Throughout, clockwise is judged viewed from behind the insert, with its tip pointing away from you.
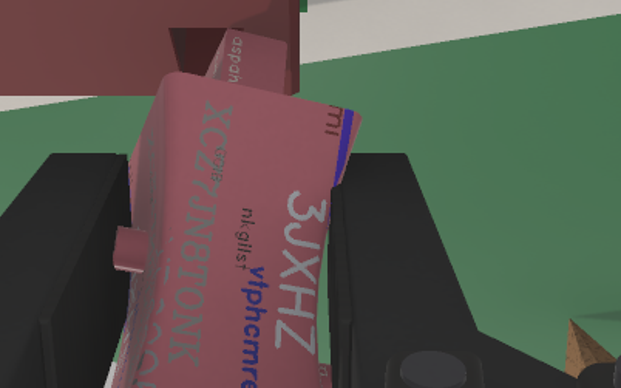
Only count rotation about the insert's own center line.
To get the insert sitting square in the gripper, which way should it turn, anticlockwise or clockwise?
Anticlockwise

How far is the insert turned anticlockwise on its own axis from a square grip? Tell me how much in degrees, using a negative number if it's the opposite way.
-18
